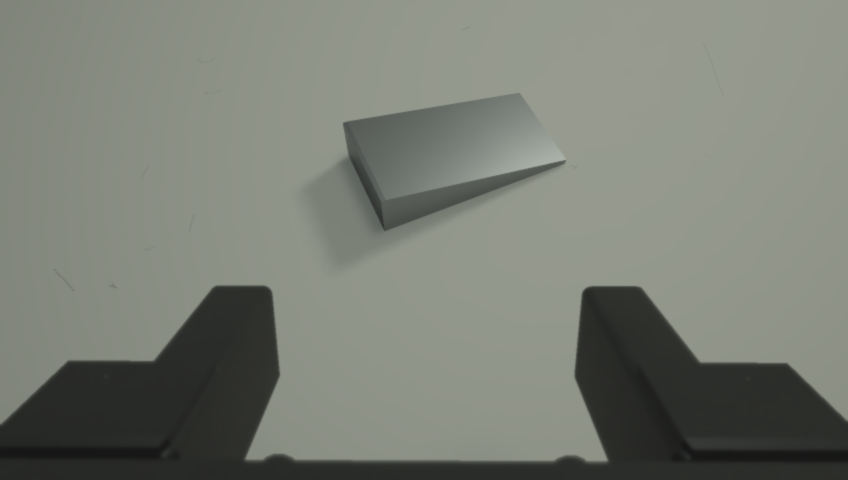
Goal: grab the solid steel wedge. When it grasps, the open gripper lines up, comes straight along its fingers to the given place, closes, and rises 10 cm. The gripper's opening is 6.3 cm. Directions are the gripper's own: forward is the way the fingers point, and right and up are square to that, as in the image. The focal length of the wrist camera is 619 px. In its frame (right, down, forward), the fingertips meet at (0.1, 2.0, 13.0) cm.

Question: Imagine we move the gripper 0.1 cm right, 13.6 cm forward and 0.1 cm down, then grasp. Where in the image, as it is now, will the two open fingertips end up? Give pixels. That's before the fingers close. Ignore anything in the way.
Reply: (356, 178) and (506, 178)

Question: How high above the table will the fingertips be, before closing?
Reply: 1.5 cm

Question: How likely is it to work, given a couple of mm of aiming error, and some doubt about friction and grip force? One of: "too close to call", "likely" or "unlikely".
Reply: unlikely

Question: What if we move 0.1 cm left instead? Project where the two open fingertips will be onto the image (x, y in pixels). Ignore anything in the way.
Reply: (270, 332) and (570, 333)

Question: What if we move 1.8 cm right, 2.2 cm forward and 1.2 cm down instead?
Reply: (372, 333) and (623, 334)

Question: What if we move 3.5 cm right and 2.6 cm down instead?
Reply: (442, 436) and (724, 437)

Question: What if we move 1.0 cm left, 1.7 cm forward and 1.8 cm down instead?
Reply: (258, 362) and (513, 363)
